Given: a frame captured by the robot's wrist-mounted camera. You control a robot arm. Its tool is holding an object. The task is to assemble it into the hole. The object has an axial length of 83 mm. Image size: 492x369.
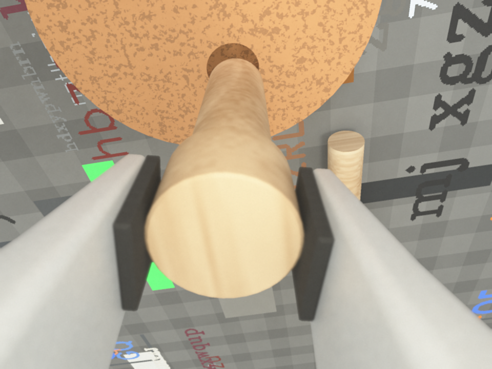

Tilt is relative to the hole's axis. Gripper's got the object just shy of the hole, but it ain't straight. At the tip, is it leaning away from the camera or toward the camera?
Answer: Away
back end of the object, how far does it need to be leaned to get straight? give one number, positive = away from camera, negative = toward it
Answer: +11°
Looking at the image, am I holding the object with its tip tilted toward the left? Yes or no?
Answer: No
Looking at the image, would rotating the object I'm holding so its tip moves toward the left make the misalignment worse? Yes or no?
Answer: No
